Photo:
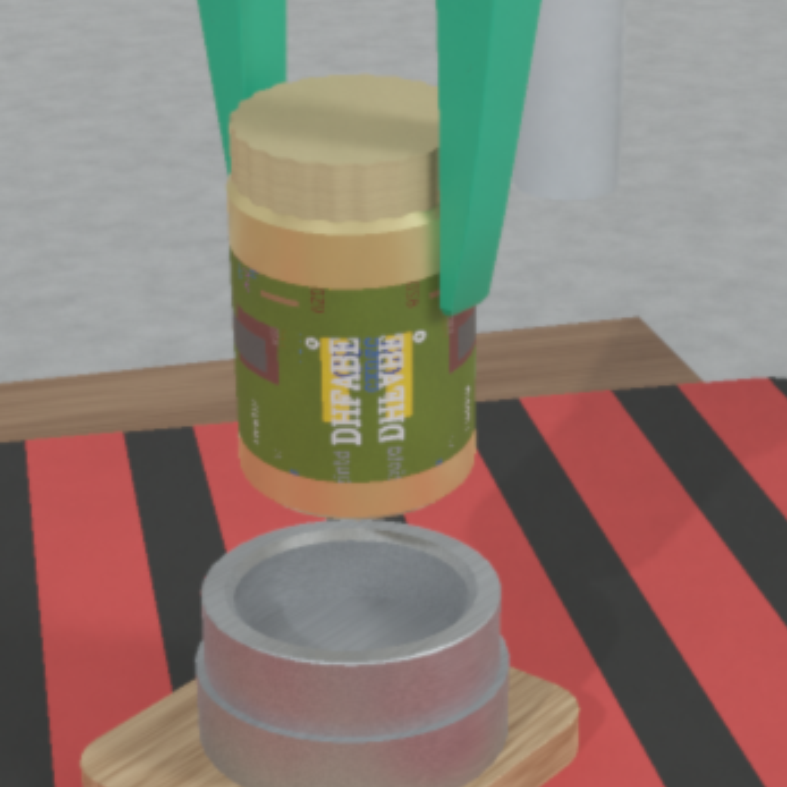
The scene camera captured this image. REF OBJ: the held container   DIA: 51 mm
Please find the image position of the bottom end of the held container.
(357,461)
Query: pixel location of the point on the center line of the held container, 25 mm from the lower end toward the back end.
(355,360)
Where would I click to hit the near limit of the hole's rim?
(351,645)
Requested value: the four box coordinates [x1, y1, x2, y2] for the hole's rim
[233, 532, 468, 645]
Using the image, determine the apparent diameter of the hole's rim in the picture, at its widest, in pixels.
235
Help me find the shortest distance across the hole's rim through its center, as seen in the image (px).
113
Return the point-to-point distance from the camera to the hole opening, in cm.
47.1 cm
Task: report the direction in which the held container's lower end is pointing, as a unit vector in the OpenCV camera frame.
[0.03, 0.88, 0.47]
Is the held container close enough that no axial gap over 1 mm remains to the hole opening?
no
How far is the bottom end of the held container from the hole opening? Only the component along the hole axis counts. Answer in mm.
28.8 mm
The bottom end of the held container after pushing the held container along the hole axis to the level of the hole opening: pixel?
(359,578)
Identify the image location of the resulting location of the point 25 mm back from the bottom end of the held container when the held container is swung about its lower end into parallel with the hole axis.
(355,355)
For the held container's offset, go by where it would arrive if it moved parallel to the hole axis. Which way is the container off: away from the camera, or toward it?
away
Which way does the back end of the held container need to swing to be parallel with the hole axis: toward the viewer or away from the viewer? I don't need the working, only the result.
away
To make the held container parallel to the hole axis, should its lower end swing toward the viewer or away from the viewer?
toward
